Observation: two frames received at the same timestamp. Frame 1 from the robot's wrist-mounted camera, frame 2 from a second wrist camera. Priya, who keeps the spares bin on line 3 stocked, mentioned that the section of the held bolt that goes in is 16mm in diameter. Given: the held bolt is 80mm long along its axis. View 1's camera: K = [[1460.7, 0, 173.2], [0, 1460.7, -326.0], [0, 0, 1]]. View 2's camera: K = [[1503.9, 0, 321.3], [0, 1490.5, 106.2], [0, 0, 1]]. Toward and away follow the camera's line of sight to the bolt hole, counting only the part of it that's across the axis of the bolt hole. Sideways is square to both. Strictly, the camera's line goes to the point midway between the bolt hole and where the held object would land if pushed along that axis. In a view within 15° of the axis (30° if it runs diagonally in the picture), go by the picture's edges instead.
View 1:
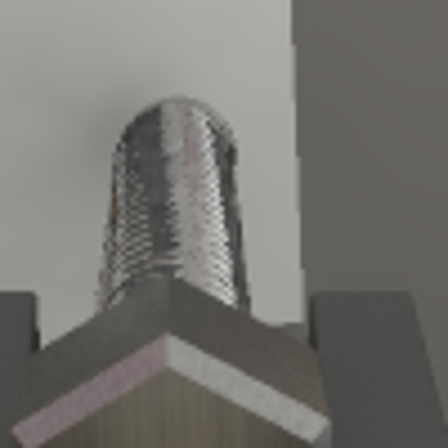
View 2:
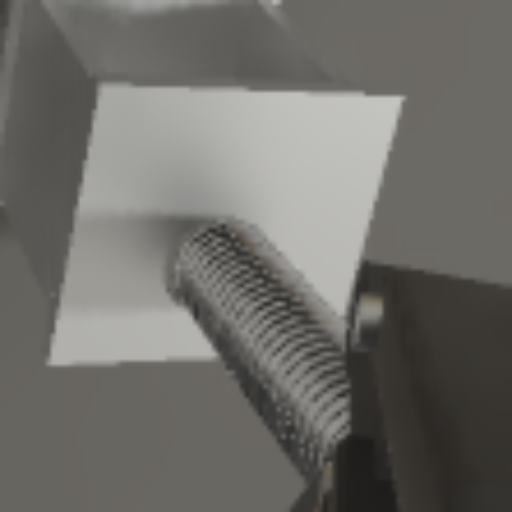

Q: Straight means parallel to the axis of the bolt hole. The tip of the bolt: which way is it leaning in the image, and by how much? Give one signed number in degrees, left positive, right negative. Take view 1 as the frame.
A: -10°
